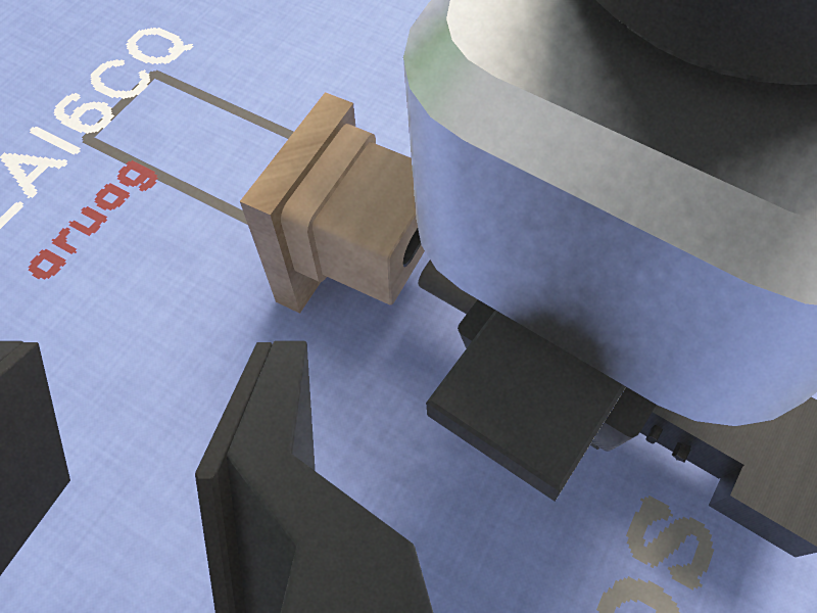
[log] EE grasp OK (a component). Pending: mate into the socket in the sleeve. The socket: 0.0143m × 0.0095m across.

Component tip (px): (431, 264)
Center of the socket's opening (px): (417, 239)
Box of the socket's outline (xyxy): [403, 214, 430, 265]
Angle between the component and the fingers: 94 degrees
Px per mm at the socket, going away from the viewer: 1.0
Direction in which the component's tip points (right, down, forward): [-0.84, -0.49, 0.24]
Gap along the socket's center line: 5.8 mm
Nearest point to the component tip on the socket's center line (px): (438, 248)
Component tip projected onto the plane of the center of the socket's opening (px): (409, 255)
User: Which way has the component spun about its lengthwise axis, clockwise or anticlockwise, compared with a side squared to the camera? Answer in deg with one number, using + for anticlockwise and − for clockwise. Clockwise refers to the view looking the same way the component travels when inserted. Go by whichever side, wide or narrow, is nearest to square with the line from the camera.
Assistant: -27
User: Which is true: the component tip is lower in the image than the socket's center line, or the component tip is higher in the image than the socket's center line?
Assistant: Lower
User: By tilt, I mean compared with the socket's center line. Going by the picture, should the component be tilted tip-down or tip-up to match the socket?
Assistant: tip-down
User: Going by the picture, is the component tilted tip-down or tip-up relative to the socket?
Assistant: tip-up
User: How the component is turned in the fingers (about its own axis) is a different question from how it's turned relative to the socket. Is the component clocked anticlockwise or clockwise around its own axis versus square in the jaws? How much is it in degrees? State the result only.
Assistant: 0 degrees
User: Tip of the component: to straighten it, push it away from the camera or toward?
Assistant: Toward
